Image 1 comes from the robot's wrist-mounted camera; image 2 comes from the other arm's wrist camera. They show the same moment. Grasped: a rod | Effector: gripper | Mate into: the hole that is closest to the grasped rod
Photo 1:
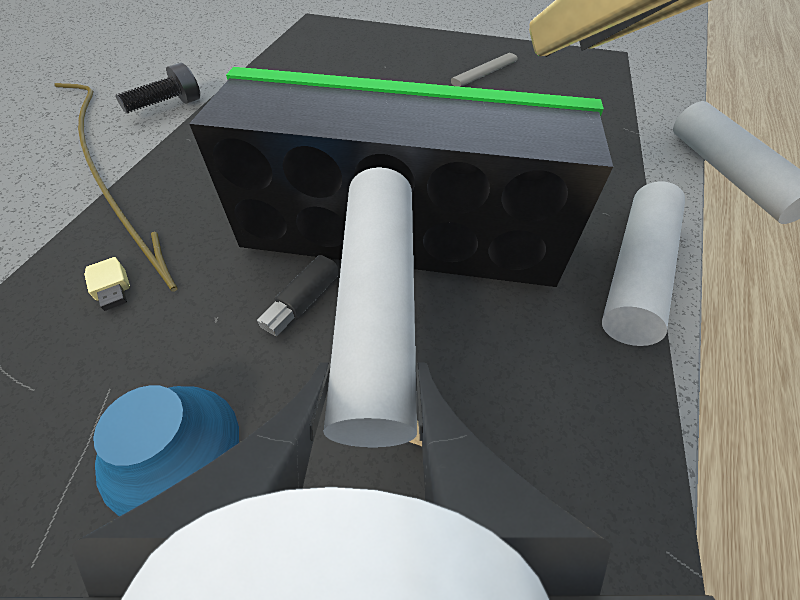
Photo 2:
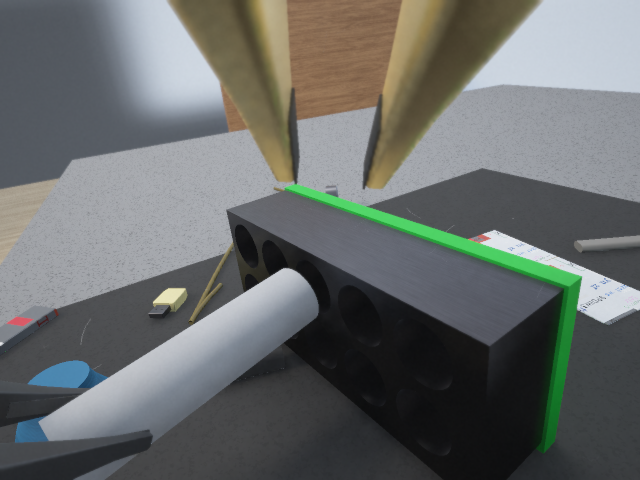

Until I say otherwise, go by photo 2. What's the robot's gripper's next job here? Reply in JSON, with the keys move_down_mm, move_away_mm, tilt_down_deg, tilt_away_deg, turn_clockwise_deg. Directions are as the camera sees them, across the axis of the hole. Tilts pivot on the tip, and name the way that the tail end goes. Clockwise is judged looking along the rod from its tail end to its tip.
{"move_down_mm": -0.1, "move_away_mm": -0.1, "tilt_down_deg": -8, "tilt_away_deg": 6, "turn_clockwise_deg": 0}
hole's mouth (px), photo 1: [384, 181]
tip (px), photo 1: [380, 193]
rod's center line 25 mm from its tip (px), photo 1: [378, 231]
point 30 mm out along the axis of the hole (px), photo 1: [371, 222]
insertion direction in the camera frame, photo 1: [0.15, -0.77, 0.61]
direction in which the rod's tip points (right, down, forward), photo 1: [0.00, -0.82, 0.58]
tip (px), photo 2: [297, 294]
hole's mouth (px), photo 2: [312, 287]
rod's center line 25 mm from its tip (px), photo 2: [258, 321]
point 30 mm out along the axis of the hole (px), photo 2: [261, 311]
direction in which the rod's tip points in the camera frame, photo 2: [0.68, -0.42, 0.60]
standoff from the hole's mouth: 9.5 mm
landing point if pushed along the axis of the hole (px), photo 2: [312, 287]
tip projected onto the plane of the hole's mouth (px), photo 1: [384, 181]
